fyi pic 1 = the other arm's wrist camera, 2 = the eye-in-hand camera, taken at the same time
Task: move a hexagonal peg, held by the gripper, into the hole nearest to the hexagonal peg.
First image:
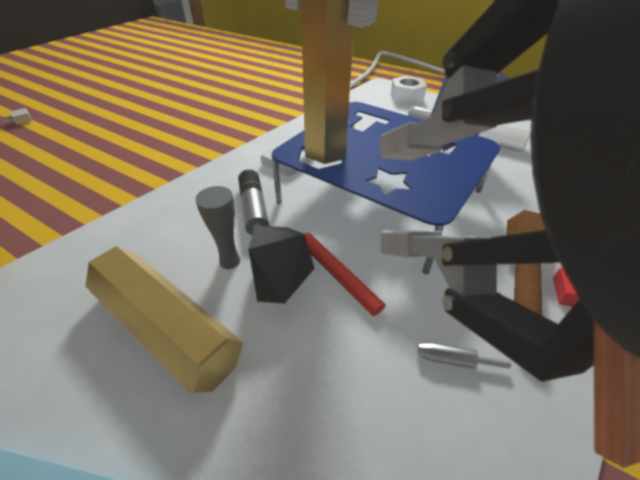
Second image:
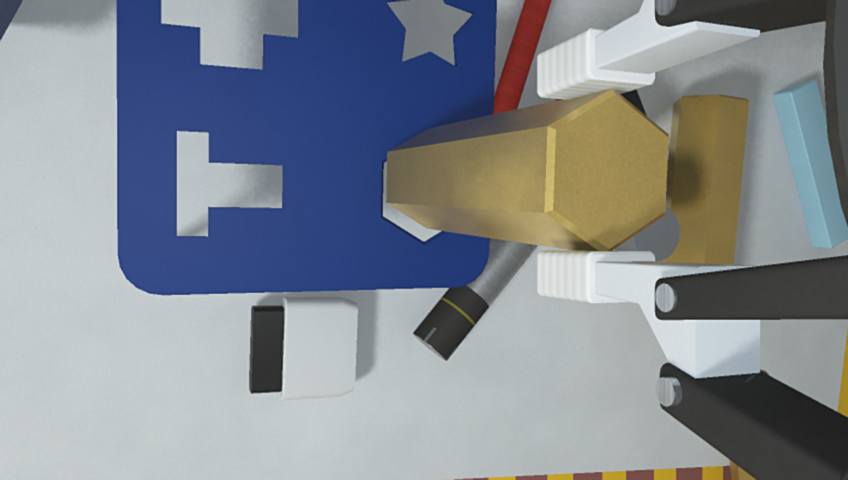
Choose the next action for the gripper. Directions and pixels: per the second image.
Shift the hexagonal peg 4.1 mm toward the bottom of the picture and 0.9 mm to the far side. Then guide it straight in.
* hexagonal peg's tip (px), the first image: (326, 153)
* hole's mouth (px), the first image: (321, 154)
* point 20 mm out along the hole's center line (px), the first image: (321, 130)
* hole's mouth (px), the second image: (426, 190)
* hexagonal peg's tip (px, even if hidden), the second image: (426, 178)
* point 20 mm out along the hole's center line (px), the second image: (449, 190)
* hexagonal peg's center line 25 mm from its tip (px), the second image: (455, 177)
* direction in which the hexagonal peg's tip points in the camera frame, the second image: [-0.36, -0.07, 0.93]
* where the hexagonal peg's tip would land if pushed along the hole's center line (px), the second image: (424, 178)
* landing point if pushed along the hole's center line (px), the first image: (326, 155)
